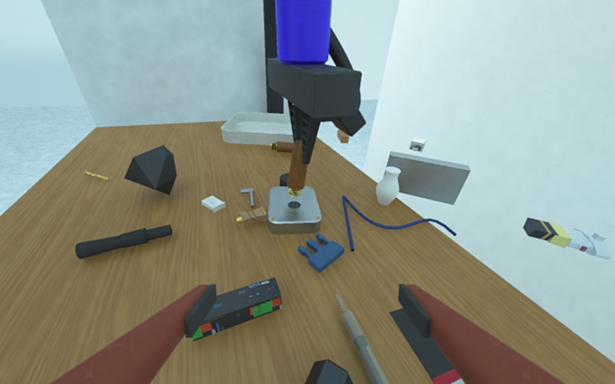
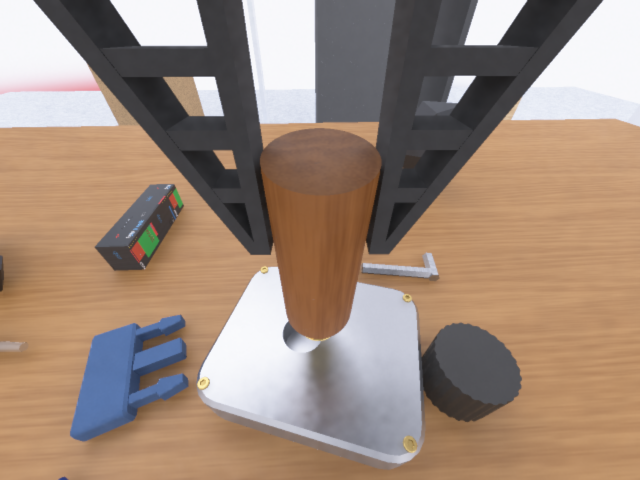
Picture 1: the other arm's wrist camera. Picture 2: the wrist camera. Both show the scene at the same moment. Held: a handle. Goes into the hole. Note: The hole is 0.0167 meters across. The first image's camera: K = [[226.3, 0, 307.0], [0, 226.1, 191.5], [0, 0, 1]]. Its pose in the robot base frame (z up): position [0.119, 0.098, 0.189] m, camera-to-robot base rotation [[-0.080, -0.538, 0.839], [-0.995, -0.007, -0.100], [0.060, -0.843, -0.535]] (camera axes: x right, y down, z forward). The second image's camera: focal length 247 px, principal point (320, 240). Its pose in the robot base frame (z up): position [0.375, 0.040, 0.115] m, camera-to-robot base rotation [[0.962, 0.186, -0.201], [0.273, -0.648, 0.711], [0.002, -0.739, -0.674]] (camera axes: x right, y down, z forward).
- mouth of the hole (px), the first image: (294, 204)
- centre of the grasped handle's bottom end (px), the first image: (294, 194)
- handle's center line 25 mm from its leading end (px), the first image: (297, 176)
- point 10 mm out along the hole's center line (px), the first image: (294, 198)
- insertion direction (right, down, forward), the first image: [-0.06, 0.84, 0.53]
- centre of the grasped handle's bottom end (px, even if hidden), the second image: (318, 320)
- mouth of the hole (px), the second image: (302, 332)
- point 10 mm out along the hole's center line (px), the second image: (301, 319)
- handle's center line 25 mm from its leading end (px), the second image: (318, 287)
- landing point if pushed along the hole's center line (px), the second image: (318, 335)
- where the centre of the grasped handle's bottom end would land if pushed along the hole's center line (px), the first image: (293, 201)
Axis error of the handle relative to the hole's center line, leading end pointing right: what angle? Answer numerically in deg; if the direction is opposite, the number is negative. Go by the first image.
-7
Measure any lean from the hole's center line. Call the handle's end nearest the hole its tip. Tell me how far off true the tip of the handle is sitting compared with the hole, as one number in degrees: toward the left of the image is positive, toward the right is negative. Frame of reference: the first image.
7°
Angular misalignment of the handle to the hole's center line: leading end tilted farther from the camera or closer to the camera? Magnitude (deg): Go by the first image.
3 deg closer
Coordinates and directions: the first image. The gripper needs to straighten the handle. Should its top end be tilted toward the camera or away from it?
toward
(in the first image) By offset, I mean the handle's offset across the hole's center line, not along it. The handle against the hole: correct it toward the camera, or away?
toward the camera
